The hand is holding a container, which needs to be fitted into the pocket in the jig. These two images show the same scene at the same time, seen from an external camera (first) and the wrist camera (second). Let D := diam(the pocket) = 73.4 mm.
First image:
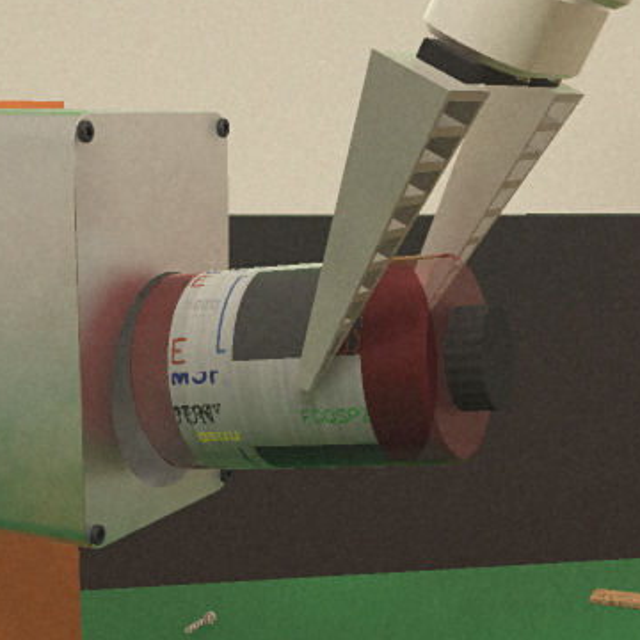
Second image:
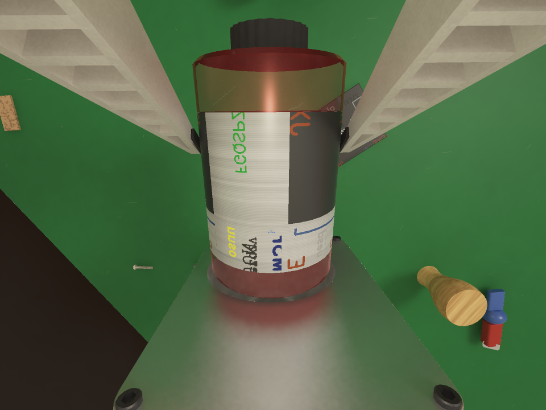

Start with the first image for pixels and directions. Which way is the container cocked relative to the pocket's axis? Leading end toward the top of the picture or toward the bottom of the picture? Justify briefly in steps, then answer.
Leading end at (179, 372)
50 mm back along its center line: (313, 366)
If it were straight, that would be at (314, 384)
The difference has a component of 18.6 px toward the top of the picture
At about 3.08 px/mm, that's 18.6 / 3.08 = 6.0 mm
Its tail end leans asin(6.0 / 50) = 7° that way, so its leading end points toward the bottom of the picture
Final answer: down
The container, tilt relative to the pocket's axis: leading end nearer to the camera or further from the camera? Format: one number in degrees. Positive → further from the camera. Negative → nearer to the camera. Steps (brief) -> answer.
Leading end at (179, 372)
50 mm back along its center line: (313, 366)
If it were straight, that would be at (314, 384)
The difference has a component of 1.7 px nearer to the camera
At about 1.24 px/mm, that's 1.7 / 1.24 = 1.4 mm
Its tail end leans asin(1.4 / 50) = 2° that way, so its leading end points further from the camera
Final answer: 2
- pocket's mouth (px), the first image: (168, 380)
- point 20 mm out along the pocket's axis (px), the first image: (221, 385)
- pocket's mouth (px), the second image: (271, 265)
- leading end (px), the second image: (271, 261)
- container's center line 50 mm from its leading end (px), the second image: (270, 176)
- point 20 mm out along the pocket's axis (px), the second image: (270, 233)
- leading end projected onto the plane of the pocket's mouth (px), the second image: (271, 267)
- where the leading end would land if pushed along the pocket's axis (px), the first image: (168, 371)
